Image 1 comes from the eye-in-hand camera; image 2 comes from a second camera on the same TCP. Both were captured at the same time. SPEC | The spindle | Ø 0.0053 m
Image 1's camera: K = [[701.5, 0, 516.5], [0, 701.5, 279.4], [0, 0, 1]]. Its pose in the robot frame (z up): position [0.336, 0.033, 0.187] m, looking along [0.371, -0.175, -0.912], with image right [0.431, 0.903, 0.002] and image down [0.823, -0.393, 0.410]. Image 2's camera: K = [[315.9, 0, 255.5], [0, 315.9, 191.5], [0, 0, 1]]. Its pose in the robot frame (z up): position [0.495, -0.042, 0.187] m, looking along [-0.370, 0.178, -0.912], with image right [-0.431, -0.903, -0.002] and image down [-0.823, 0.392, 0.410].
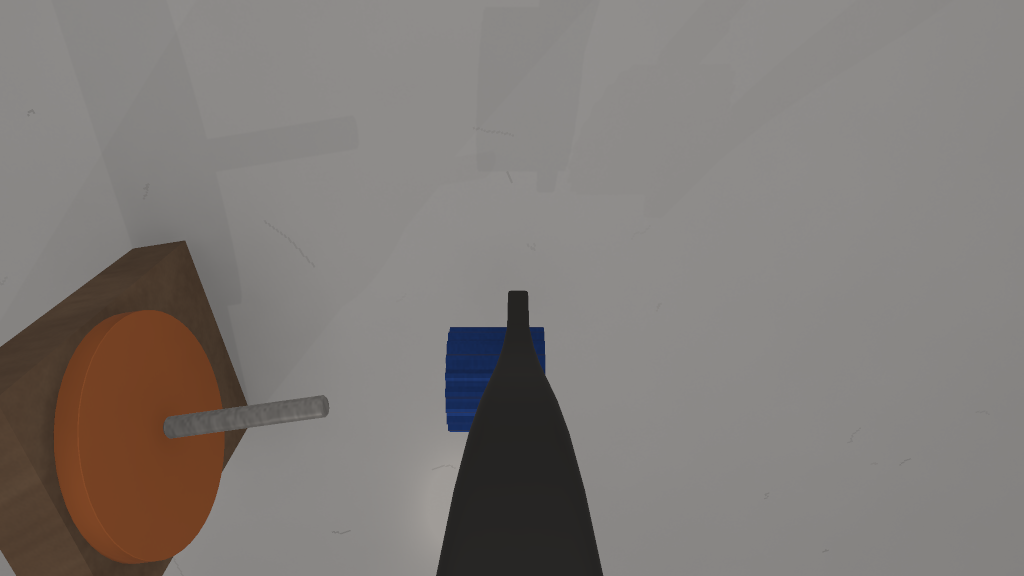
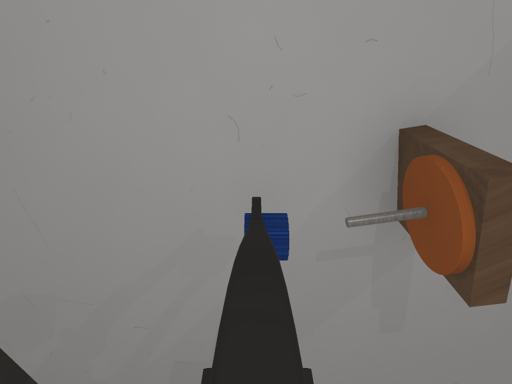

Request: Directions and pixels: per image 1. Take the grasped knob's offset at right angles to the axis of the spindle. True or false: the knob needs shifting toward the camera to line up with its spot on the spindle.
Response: False
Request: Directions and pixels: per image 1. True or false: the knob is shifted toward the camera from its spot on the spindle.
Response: True
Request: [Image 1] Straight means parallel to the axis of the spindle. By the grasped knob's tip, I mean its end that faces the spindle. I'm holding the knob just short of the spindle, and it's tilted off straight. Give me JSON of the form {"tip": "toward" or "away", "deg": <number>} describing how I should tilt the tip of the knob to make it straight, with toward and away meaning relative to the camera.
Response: {"tip": "away", "deg": 5}
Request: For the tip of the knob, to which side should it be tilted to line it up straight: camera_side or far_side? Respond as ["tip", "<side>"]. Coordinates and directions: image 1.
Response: ["tip", "far_side"]
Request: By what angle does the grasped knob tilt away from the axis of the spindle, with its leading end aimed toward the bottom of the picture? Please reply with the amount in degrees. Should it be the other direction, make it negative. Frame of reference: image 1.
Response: -8
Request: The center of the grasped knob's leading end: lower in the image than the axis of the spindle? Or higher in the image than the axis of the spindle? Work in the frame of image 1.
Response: Higher
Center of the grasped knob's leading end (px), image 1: (450, 378)
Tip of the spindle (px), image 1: (325, 405)
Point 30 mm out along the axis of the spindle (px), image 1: (449, 388)
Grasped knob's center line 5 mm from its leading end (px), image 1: (471, 378)
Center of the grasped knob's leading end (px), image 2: (286, 236)
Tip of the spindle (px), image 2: (346, 222)
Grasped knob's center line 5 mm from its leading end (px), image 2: (277, 236)
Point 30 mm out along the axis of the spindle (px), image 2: (287, 230)
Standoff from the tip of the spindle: 30.8 mm
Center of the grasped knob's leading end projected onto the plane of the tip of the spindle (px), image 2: (347, 228)
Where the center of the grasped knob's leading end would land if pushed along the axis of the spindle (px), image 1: (321, 396)
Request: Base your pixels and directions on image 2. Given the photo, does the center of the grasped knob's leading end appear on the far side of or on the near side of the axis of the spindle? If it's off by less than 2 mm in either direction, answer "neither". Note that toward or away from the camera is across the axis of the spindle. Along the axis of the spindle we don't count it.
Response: neither
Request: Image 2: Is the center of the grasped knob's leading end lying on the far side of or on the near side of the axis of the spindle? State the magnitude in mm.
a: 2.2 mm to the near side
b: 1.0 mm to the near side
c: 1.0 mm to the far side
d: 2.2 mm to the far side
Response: c
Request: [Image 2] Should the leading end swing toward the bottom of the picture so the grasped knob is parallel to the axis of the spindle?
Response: No
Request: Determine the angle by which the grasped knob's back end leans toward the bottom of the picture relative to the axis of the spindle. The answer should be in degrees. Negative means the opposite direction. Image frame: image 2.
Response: -8
